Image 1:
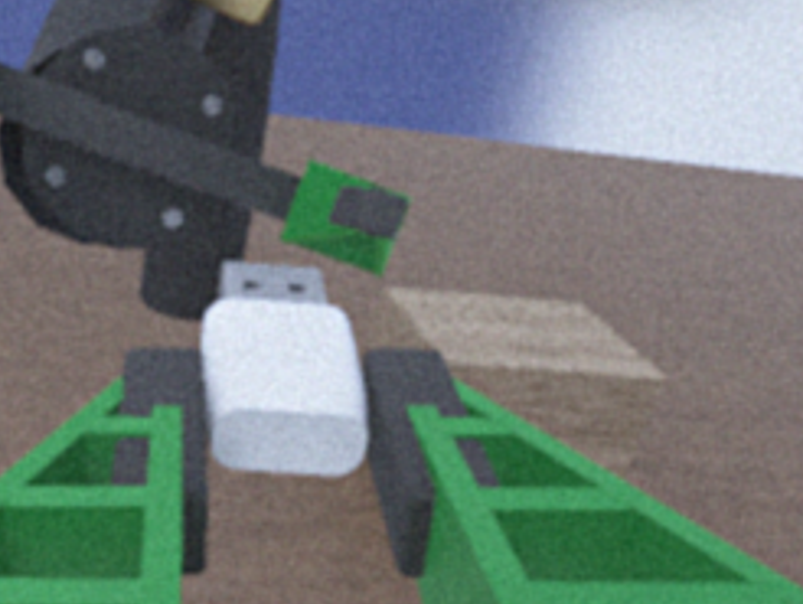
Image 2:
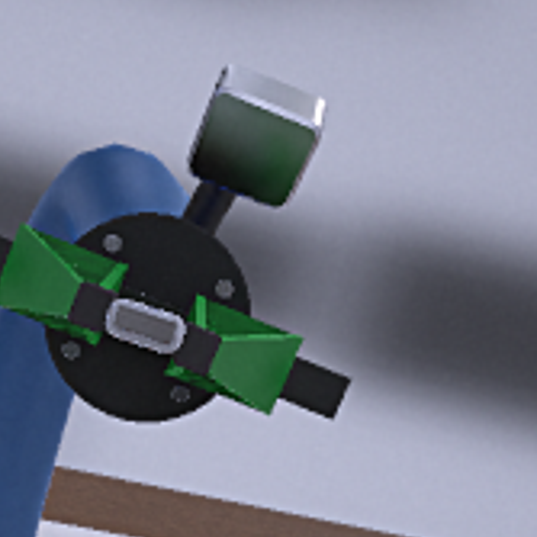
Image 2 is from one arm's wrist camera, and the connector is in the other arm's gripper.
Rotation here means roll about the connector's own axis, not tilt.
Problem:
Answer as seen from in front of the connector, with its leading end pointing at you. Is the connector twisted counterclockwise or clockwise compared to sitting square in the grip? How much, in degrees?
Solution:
counterclockwise, 4 degrees
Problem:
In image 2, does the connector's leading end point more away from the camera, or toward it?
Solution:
toward
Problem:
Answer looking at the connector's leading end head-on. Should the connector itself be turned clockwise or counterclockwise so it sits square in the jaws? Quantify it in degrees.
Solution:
clockwise, 4 degrees
